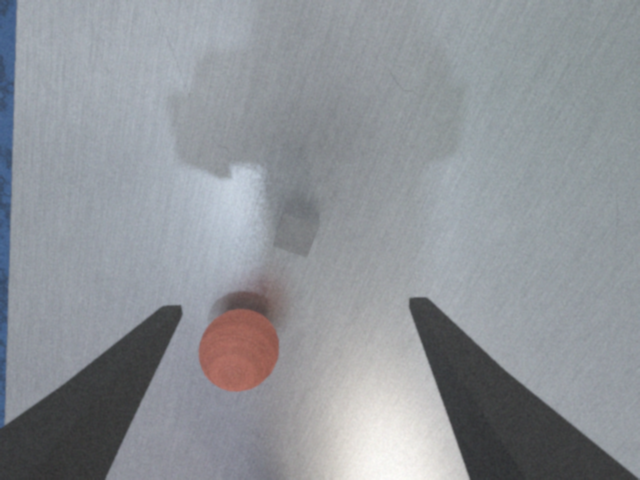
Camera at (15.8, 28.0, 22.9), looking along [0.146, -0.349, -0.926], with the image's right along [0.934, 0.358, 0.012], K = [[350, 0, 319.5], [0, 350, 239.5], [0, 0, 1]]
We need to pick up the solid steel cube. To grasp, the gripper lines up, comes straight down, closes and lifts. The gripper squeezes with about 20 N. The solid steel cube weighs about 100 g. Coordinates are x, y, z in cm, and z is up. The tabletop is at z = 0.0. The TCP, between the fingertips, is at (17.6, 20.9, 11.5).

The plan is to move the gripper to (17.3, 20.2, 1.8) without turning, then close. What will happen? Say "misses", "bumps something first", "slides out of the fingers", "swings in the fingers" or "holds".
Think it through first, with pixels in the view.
Open fingertips: (227, 230) and (361, 226)
Their height above the table: 1.8 cm
Way in: clear.
The fingers overlap it by 0.6 cm from their tips.
Width at the pads: 2.6 cm
Once gripped, the pads press on it about 20° from head-on.
Weight: about 100 g
Center of mass: (296, 229), 0.3 cm horizontally from the middle of where it's gripped
The pads can hold that.
Answer: holds
